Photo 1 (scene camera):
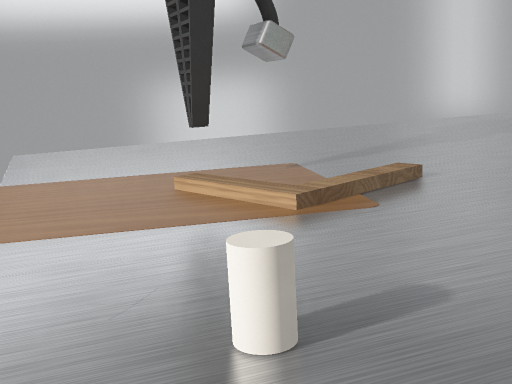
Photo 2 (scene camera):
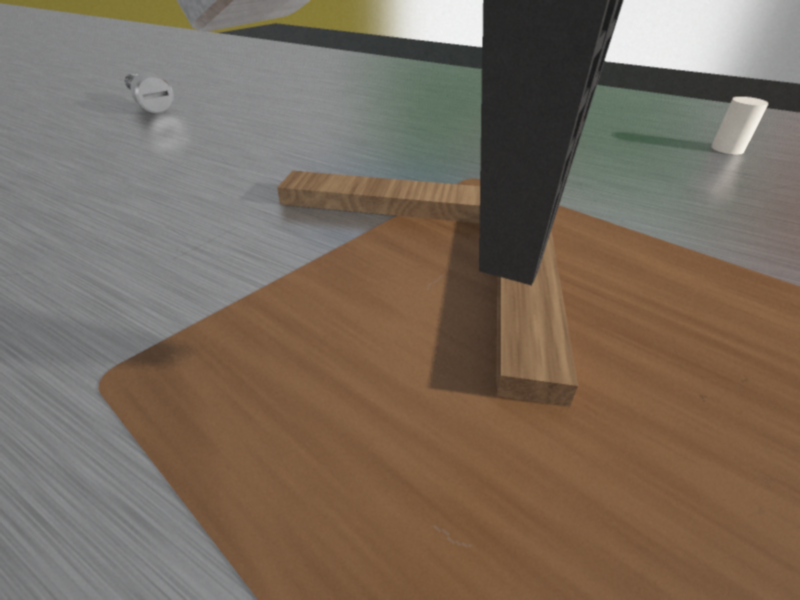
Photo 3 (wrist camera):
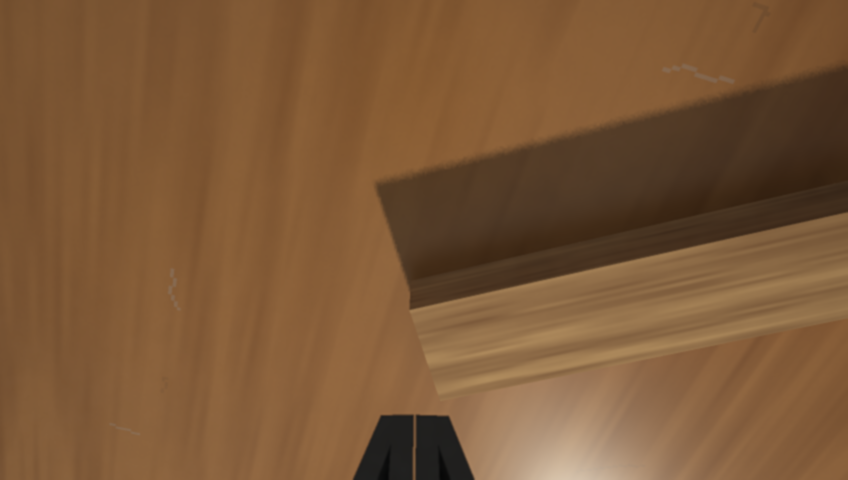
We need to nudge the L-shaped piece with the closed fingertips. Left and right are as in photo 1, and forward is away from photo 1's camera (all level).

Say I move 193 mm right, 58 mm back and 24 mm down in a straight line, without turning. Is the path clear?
Yes
